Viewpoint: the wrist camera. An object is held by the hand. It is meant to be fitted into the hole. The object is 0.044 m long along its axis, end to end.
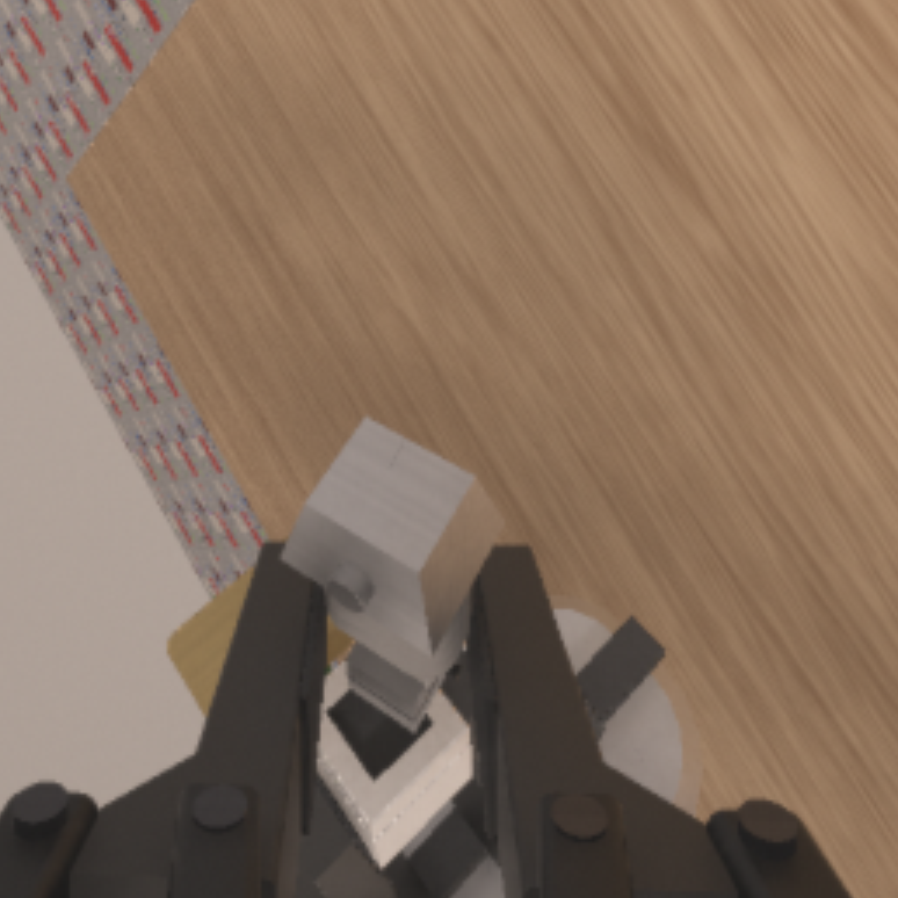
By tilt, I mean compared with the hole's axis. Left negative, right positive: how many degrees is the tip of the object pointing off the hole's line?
-3°
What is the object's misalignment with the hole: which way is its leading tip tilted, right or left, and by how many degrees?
Left, 3 degrees
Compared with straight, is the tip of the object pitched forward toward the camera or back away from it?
The tip is pitched forward toward the camera.
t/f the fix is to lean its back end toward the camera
true
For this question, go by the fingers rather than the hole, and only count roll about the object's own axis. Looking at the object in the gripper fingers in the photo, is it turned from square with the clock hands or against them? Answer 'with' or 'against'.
with
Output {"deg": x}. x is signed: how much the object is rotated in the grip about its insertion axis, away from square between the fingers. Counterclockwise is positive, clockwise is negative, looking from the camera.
{"deg": -32}
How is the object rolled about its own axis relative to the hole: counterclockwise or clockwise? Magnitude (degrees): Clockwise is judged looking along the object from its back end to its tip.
Counterclockwise, 19 degrees
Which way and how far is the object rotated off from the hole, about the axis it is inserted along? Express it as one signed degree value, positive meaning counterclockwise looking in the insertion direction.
+19°
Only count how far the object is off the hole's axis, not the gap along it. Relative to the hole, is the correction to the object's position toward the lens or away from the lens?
Away from the lens
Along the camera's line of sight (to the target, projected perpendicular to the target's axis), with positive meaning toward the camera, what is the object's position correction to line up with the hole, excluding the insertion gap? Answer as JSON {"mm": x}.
{"mm": -3}
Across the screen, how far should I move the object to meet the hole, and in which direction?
4 mm to the left
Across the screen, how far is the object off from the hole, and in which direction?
4 mm to the right
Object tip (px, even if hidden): (401, 675)
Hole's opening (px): (379, 717)
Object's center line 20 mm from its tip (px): (396, 599)
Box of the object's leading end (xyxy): [351, 623, 450, 731]
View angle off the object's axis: 23 degrees
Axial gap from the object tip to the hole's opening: 2.3 cm
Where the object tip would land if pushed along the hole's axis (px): (409, 733)
